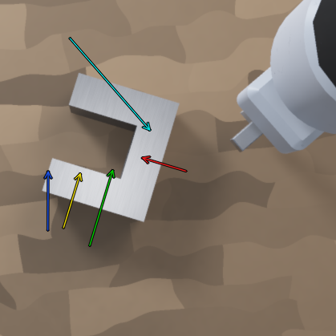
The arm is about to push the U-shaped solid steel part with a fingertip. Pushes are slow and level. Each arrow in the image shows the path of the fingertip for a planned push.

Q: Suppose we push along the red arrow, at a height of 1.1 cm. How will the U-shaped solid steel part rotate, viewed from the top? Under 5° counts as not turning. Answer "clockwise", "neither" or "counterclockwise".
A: neither
